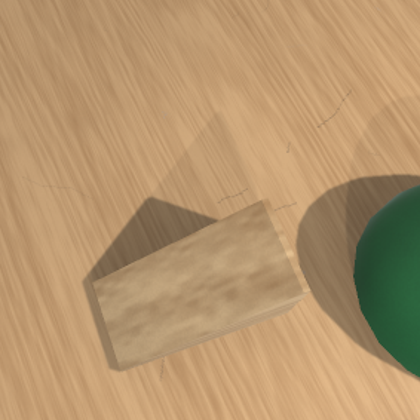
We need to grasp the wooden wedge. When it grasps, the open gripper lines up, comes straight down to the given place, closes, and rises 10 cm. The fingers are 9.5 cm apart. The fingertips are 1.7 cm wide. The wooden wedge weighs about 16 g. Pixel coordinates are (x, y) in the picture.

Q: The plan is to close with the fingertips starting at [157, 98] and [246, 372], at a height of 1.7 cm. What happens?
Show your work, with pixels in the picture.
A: Way in: clear.
The fingers overlap it by 0.7 cm from their tips.
Width at the pads: 2.9 cm
Once gripped, the pads press on it head-on.
Weight: about 16 g
Center of mass: [214, 283], 0.1 cm horizontally from the middle of where it's gripped
The pads can hold that.
Answer: It's held firmly, and lifts cleanly.
